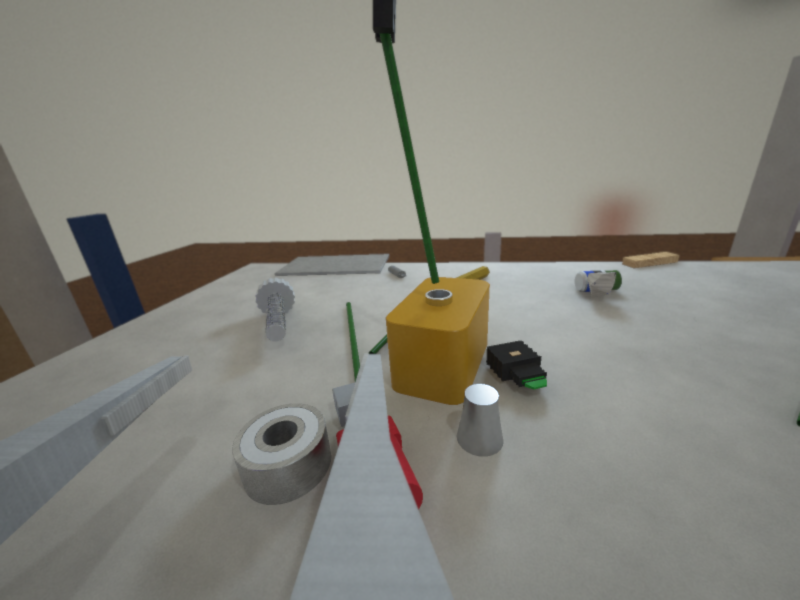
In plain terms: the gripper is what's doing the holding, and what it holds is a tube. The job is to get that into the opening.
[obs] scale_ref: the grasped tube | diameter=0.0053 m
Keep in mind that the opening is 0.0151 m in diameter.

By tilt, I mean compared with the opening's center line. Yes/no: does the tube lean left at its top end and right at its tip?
yes

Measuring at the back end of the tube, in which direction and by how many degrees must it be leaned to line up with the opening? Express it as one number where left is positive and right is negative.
-9°

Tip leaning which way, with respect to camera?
Away from the camera.

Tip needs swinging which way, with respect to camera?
Toward the camera.

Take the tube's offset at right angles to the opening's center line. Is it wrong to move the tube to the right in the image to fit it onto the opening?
No

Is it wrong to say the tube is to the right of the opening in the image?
Yes
